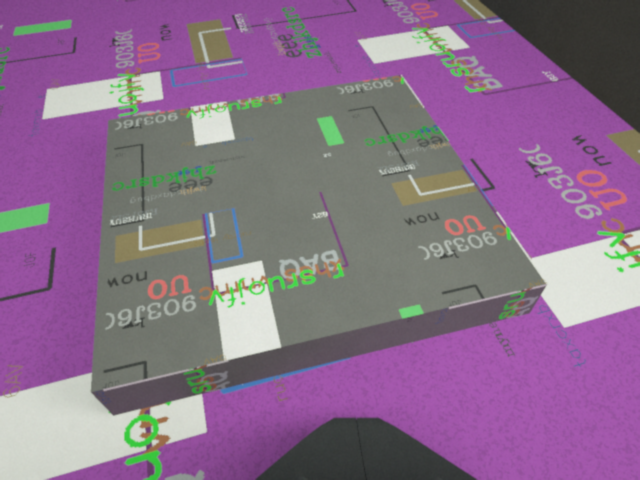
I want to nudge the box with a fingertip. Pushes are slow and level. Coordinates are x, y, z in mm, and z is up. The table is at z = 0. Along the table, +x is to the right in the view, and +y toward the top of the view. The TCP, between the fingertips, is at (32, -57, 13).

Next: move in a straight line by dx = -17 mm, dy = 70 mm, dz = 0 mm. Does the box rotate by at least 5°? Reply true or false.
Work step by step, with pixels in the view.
The push goes from (356, 421) to (310, 266).
In the view, it goes mostly up.
The center of mass is at (292, 204).
The push's line passes through the center of mass.
Pushing up, through the center of mass, slides it with almost no turn.
Answer: false

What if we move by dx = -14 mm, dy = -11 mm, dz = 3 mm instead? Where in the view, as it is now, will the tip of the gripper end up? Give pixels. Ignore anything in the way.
(316, 451)

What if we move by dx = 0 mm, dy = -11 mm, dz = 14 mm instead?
(359, 441)
